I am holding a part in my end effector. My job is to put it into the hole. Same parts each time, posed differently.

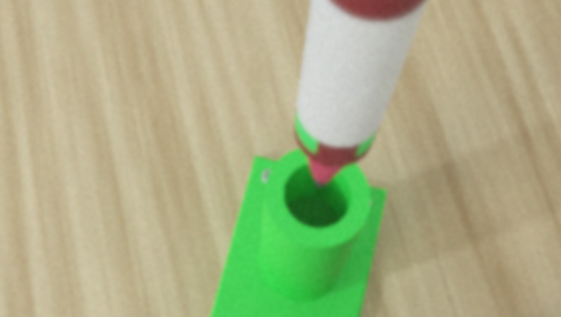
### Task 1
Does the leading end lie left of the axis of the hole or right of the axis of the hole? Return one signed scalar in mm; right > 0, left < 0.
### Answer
0.0
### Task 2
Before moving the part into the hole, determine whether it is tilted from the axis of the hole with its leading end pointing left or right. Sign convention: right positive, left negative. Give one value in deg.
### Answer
0
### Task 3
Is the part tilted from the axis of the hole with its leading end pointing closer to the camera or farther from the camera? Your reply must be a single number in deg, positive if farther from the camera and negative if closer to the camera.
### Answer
0
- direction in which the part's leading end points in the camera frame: [0.10, 0.42, 0.90]

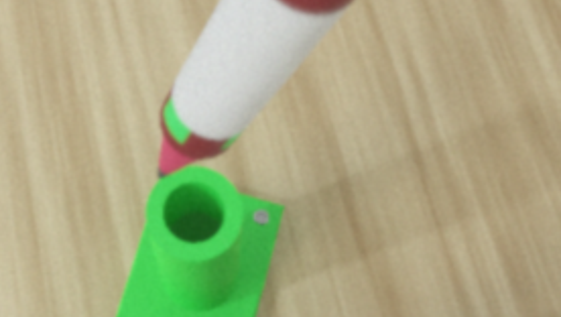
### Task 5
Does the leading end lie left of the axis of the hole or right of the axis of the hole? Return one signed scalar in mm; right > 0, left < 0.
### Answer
-5.7
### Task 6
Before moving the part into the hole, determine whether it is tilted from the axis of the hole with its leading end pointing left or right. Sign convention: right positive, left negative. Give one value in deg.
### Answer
-14
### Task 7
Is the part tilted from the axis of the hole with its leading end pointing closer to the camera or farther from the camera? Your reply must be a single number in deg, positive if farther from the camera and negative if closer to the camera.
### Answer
3
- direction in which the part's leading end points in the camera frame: [-0.17, 0.41, 0.89]

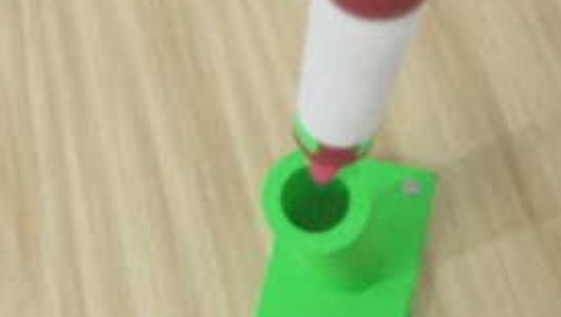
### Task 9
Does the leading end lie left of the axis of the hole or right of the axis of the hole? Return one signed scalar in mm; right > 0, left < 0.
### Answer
1.2
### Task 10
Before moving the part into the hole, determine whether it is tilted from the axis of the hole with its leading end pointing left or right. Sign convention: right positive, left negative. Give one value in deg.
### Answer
-11
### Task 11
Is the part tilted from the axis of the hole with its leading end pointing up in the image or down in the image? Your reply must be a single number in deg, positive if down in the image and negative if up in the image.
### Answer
3
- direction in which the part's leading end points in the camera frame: [0.10, 0.42, 0.90]
